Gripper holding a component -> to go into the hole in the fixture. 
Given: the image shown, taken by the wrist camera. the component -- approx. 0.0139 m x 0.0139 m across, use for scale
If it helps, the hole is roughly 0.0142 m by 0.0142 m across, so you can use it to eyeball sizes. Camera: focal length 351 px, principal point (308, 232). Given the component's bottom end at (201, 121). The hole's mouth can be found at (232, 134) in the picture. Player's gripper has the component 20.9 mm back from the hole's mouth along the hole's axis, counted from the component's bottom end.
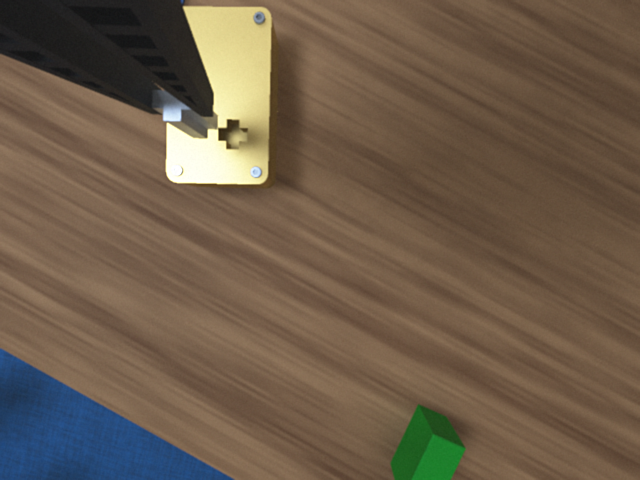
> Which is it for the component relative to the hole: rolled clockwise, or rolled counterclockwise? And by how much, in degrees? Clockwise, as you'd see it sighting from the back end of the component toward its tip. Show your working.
Across its tip, its midline runs from (200, 138) to (202, 104)
Matched to the hole, that would run from (201, 138) to (201, 104)
So it's rolled about 2° clockwise
Answer: Clockwise, 2°
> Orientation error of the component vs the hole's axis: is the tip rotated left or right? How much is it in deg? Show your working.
Tip at (201, 121)
20 mm back along its center line: (181, 106)
If it were straight, that would be at (181, 106)
The difference has a component of 0.0 px left
At about 2.76 px/mm, that's 0.0 / 2.76 = 0.0 mm
Its back end leans asin(0.0 / 20) = 0° that way
Answer: 0°
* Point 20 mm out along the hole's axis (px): (220, 123)
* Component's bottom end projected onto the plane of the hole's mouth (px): (216, 133)
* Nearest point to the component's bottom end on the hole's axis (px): (219, 122)
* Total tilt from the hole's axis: 0°
